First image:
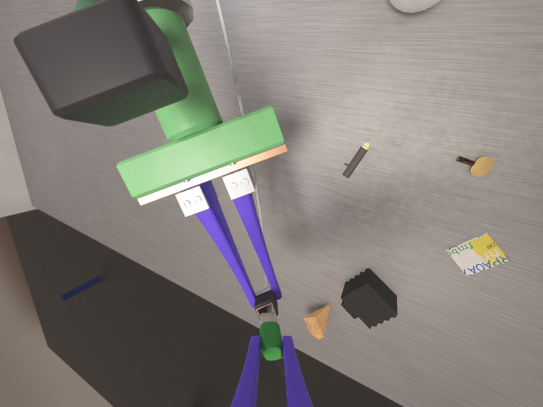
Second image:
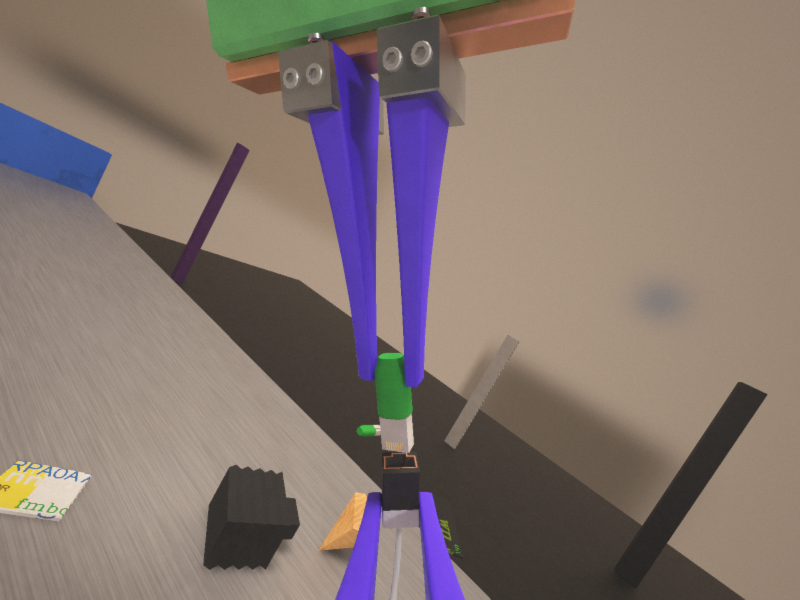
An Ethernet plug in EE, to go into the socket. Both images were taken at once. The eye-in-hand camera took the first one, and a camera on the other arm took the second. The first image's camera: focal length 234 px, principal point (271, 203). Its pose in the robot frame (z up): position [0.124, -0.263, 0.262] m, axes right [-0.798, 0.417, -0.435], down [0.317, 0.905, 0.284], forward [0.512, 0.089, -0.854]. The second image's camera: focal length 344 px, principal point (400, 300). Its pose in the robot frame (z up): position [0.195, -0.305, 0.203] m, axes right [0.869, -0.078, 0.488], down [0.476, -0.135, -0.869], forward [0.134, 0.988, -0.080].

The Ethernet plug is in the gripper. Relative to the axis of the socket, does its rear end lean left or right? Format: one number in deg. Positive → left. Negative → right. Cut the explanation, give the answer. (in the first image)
-4
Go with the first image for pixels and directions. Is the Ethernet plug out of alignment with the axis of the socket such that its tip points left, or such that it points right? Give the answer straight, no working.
Left
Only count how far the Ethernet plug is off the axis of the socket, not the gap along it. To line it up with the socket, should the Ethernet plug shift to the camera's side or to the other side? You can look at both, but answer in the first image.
the camera's side
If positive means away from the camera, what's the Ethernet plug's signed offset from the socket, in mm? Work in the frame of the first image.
+2 mm
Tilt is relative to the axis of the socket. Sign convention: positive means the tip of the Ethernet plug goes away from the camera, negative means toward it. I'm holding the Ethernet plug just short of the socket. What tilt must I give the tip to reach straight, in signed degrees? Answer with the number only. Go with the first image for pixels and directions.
-2
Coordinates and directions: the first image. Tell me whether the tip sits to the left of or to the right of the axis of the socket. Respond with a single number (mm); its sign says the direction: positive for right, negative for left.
+2
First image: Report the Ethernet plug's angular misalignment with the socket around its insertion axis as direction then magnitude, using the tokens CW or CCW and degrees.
CW 24
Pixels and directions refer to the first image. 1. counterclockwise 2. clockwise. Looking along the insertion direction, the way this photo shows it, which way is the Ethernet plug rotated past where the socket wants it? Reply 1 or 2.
2
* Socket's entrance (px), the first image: (266, 310)
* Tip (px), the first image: (268, 316)
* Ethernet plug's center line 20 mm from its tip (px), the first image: (270, 333)
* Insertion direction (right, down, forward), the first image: [0.00, -0.10, 1.00]
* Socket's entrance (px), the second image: (400, 462)
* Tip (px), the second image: (398, 447)
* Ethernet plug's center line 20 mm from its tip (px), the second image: (394, 401)
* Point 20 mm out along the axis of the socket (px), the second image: (400, 416)
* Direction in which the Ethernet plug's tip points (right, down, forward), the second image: [0.07, 0.99, 0.14]
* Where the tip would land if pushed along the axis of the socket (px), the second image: (398, 458)
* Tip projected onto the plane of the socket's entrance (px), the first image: (268, 313)
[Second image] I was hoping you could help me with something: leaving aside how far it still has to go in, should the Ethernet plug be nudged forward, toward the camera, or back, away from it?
forward
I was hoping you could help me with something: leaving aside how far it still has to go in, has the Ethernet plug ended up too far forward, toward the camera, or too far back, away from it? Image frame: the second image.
back
